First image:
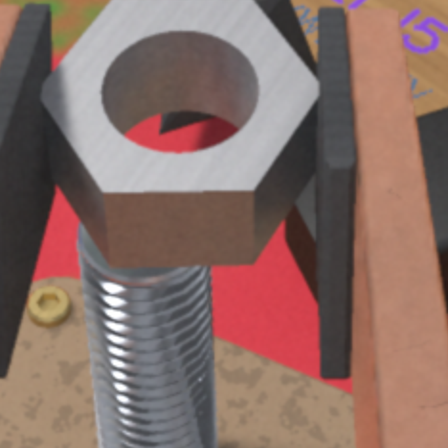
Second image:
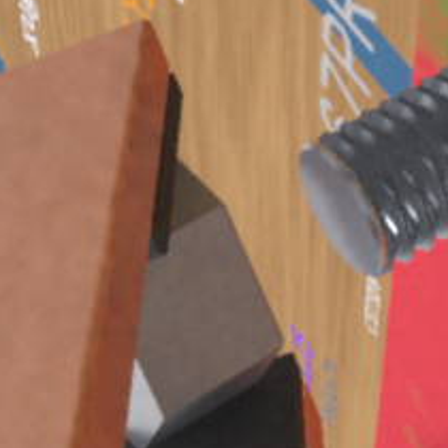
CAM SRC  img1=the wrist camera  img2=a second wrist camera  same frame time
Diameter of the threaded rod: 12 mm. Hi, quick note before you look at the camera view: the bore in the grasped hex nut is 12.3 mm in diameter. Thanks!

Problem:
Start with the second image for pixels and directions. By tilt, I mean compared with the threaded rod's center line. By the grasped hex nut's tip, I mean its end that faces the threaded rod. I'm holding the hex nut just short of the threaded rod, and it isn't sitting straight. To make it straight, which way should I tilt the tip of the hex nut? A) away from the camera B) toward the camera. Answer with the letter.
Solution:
B
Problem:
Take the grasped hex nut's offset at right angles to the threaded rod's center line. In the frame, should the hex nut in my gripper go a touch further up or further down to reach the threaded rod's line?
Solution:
down
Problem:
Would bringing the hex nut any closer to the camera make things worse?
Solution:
Yes
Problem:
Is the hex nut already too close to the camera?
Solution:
Yes
